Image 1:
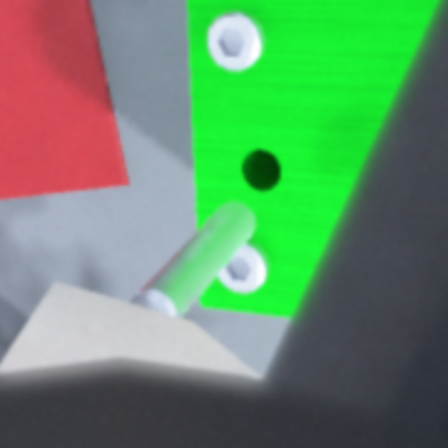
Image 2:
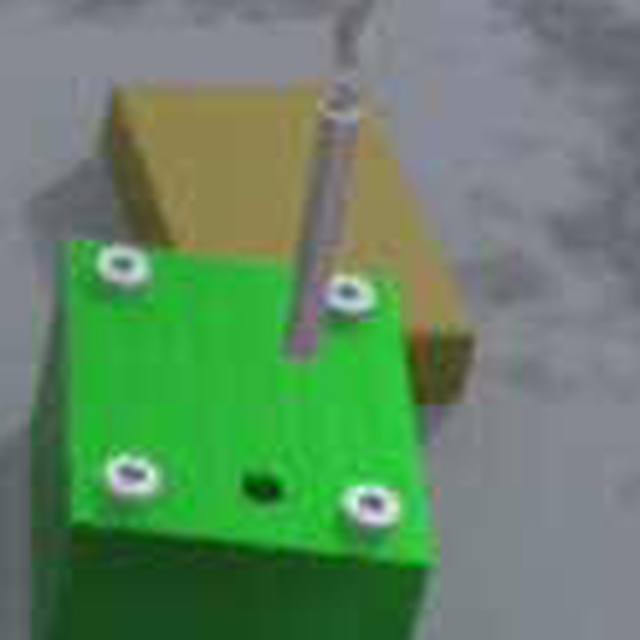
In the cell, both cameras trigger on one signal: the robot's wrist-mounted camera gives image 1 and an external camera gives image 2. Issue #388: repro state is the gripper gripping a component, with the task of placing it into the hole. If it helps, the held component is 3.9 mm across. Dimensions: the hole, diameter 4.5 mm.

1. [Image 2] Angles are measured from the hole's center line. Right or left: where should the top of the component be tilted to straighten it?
right
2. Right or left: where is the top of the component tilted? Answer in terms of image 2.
left
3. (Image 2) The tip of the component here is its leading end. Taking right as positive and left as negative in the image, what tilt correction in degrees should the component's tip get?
-2.6°
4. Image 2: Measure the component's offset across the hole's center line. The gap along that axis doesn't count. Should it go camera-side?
Yes.
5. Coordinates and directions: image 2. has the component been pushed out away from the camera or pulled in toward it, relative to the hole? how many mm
pushed out away from the camera, 4 mm
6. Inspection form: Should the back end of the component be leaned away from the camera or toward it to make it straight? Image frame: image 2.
The back end should be leaned 9.5° toward the camera.
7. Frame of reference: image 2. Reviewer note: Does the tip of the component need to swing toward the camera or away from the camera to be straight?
The tip needs to swing 9.5° away from the camera.
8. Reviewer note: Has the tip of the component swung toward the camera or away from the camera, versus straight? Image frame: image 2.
The tip has swung 9.5° toward the camera.
